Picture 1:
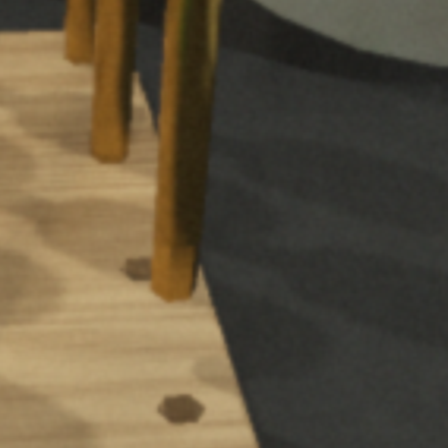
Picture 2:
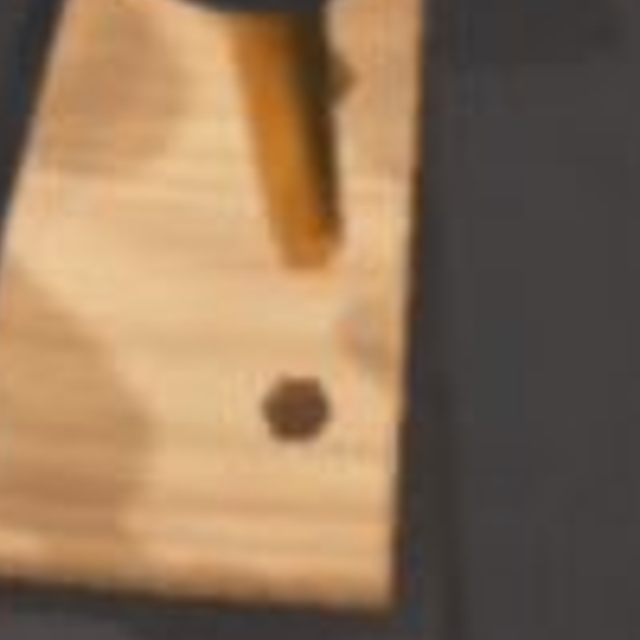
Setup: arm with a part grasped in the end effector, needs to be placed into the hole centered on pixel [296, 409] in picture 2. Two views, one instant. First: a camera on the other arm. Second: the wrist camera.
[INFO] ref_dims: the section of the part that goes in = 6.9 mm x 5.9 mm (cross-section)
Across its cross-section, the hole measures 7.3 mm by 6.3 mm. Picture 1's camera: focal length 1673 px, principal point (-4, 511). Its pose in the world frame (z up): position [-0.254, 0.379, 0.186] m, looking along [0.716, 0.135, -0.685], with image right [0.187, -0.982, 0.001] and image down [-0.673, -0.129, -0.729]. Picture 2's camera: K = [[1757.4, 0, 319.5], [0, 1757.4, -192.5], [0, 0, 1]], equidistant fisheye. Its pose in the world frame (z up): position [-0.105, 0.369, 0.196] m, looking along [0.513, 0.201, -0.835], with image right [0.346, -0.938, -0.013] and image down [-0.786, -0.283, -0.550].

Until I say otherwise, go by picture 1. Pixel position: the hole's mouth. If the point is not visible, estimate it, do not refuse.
(181, 409)
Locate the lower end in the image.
(173, 290)
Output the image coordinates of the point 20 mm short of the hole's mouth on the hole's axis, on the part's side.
(192, 294)
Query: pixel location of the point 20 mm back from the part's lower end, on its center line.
(182, 172)
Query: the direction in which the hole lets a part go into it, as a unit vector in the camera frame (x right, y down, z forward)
[0.00, 0.73, 0.68]
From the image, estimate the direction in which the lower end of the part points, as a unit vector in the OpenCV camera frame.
[0.02, 0.71, 0.71]
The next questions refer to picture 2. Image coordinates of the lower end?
(307, 241)
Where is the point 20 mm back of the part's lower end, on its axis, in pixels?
(297, 165)
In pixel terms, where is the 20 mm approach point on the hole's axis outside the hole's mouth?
(290, 352)
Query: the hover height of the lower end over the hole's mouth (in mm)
11
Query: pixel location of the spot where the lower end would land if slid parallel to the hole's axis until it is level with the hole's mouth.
(310, 279)
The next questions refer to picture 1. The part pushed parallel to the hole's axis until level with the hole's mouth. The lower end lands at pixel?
(167, 353)
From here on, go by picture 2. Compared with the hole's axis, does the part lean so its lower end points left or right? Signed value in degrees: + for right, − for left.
+1
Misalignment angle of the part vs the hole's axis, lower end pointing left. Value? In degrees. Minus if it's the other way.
-1
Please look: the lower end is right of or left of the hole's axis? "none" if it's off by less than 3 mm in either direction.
none
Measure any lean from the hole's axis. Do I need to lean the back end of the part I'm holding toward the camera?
No.
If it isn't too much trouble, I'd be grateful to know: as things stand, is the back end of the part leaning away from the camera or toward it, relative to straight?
Toward
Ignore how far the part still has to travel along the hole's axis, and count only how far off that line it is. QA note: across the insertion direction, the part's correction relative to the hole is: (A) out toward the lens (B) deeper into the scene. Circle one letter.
A
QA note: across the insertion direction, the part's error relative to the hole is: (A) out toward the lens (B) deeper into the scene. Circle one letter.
B
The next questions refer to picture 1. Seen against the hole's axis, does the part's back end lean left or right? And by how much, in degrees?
1 deg left
